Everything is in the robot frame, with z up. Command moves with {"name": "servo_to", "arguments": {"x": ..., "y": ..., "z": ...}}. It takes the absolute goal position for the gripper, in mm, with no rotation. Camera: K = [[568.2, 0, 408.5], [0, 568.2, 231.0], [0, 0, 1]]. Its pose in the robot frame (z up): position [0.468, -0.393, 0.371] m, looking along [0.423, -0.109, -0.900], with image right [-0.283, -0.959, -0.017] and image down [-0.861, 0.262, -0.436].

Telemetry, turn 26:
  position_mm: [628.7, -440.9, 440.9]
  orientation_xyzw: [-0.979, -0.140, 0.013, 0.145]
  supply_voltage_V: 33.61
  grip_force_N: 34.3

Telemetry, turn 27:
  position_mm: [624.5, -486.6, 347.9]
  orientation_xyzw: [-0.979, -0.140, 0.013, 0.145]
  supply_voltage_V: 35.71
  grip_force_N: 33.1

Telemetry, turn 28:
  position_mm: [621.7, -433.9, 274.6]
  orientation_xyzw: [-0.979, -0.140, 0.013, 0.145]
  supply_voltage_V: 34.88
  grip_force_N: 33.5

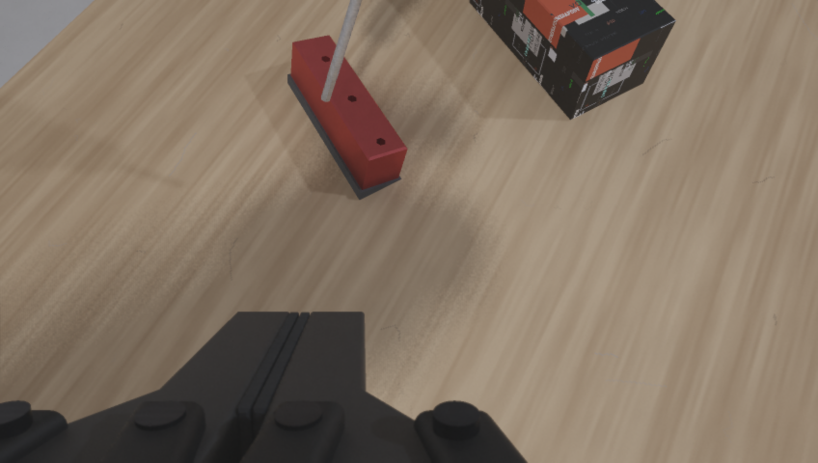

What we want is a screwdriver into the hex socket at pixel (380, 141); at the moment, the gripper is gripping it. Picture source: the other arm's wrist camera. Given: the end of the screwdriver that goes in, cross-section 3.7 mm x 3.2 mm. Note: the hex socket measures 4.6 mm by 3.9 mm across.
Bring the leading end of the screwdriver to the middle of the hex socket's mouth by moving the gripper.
{"name": "servo_to", "arguments": {"x": 624.3, "y": -453.8, "z": 235.2}}
